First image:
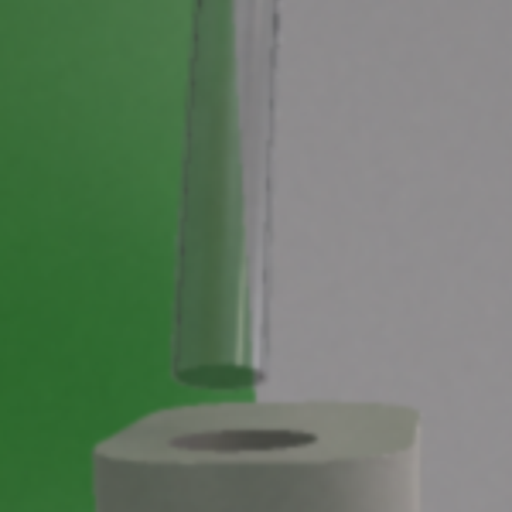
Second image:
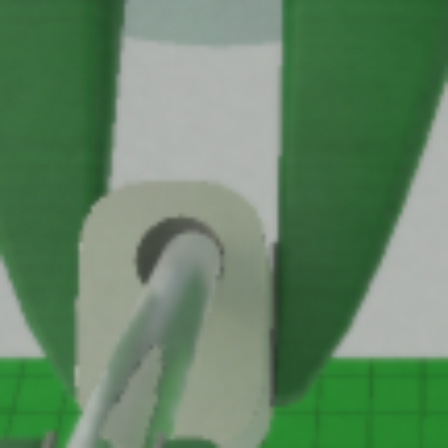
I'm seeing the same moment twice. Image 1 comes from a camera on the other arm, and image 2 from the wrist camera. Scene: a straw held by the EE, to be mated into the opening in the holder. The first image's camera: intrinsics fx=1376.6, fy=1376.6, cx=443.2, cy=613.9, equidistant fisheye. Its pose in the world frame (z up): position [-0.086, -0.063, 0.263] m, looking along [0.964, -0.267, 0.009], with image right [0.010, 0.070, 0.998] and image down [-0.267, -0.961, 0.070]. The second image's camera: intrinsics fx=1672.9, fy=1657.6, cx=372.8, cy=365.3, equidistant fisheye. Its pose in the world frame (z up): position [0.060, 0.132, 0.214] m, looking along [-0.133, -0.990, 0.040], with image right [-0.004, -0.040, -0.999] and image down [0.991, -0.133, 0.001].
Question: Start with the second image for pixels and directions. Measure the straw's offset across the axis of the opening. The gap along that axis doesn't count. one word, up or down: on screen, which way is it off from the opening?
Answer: down

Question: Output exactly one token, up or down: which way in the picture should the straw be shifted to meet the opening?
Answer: up

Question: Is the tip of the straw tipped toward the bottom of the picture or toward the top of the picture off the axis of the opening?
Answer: Up

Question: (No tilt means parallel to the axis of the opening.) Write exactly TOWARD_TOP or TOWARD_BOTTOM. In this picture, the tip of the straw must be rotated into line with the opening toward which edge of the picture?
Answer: TOWARD_BOTTOM

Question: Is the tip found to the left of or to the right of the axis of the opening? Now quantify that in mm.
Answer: Right, 2 mm

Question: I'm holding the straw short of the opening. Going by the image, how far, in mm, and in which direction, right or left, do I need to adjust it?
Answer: 2 mm, left
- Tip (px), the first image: x=219, y=377
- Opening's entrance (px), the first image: x=242, y=440
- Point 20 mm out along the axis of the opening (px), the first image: x=239, y=179
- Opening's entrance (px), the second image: x=180, y=259
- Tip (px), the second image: x=191, y=261
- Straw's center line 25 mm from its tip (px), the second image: x=175, y=302
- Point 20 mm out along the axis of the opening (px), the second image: x=165, y=227
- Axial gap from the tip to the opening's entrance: 5 mm
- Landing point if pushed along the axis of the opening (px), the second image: x=194, y=268
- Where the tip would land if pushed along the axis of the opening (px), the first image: x=220, y=437

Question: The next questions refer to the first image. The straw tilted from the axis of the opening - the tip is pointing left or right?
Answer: Left

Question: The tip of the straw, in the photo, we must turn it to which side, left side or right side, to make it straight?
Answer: right

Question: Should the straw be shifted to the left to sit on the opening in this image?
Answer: No

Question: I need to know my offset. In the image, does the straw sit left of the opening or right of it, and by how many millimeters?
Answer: Left of it, 2 mm
